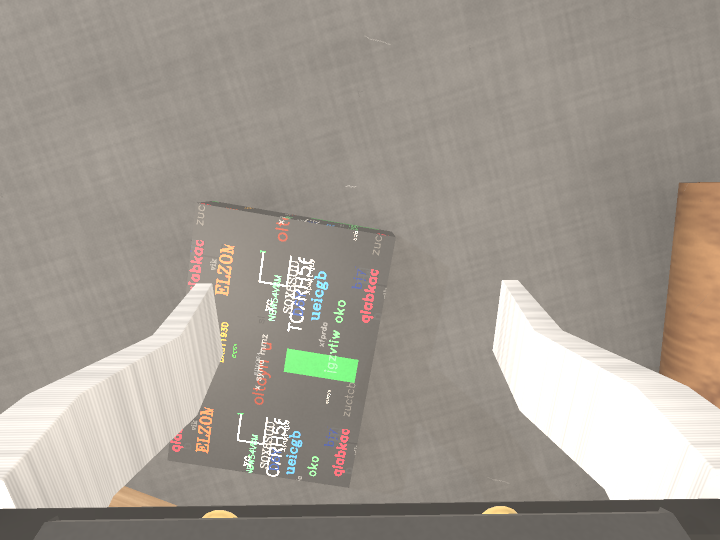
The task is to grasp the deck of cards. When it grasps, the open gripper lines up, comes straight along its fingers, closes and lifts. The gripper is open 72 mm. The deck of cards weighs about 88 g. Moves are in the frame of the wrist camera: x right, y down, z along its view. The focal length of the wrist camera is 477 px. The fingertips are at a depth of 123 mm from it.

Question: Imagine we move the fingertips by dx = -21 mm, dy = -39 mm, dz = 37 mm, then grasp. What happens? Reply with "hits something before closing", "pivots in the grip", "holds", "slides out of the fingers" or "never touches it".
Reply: slides out of the fingers

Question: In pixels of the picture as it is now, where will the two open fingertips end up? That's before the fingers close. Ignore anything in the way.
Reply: (187, 191) and (401, 189)

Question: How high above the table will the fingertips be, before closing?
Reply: 11 mm
